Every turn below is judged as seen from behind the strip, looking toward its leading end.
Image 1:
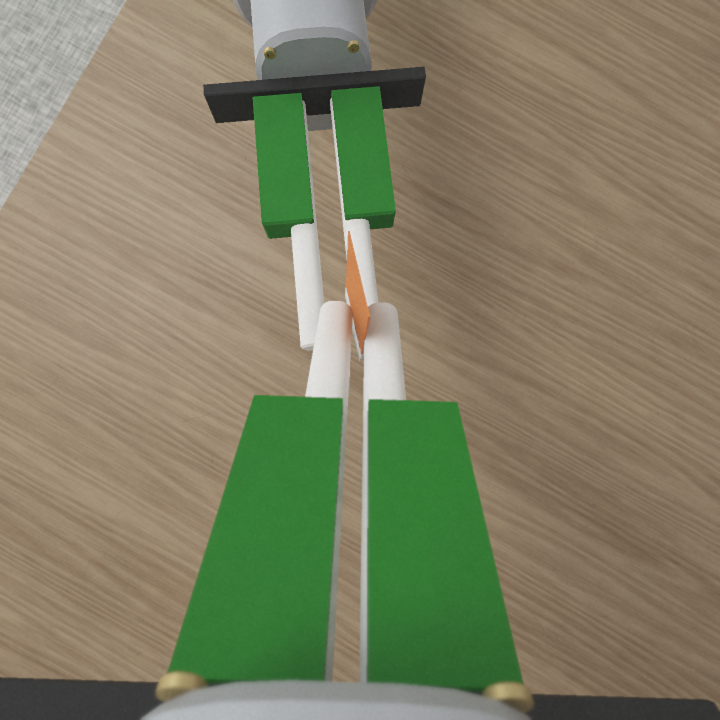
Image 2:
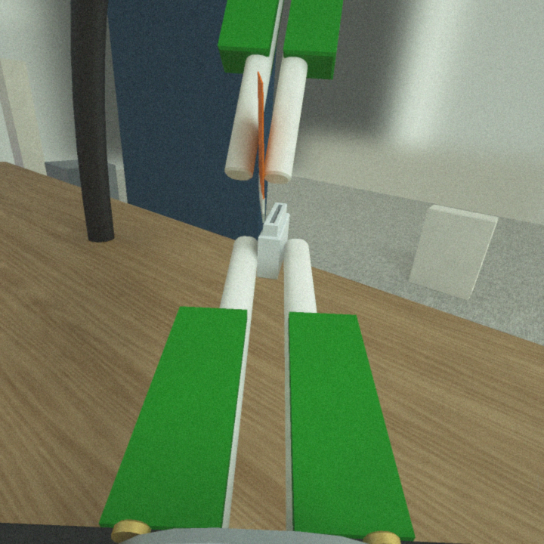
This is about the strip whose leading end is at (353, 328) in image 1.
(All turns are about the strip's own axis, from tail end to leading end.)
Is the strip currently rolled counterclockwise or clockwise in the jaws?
counterclockwise
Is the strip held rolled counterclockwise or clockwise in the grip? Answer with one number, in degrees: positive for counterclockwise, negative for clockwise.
14
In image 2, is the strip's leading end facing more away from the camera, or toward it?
away
